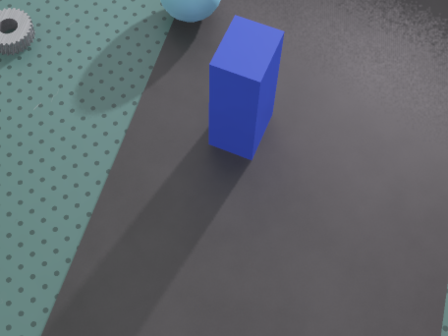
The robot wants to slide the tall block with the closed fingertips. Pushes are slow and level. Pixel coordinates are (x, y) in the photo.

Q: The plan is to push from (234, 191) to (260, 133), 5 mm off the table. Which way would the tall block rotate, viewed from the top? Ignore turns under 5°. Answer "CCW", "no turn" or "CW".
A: CCW
